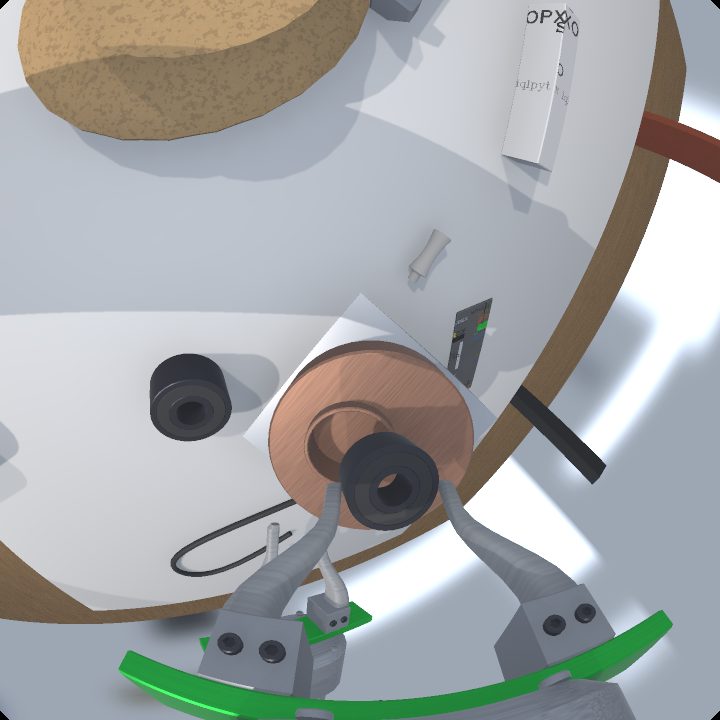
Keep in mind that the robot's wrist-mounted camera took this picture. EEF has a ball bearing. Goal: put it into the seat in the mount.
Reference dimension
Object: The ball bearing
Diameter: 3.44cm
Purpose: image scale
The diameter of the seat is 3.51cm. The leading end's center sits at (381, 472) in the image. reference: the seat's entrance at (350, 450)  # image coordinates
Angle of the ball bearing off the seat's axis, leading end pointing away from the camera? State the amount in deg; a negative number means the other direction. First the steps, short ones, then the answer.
Leading end at (381, 472)
10 mm back along its center line: (389, 482)
If it were straight, that would be at (383, 487)
The difference has a component of 3.8 px closer to the camera
At about 2.13 px/mm, that's 3.8 / 2.13 = 1.8 mm
Its tail end leans asin(1.8 / 10) = 10° that way, so its leading end points farther from the camera
Answer: +10

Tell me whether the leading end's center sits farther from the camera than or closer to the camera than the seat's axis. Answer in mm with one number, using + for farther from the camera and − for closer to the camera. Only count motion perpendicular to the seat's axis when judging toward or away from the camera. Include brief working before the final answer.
Leading end at (381, 472), seat at (350, 450)
Gap along the axis ≈ 6.9 mm
Pushed straight in, it lands at (380, 463)
Its miss has a component of 13.9 px farther from the camera
Scale that way ≈ 2.05 px/mm
Offset = 13.9 / 2.05 = 6.8 mm
Answer: +6.8

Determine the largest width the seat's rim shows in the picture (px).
85

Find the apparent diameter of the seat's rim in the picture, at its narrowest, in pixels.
73

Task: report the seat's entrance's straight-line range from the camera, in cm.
12.9 cm

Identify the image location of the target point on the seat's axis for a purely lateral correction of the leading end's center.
(349, 459)
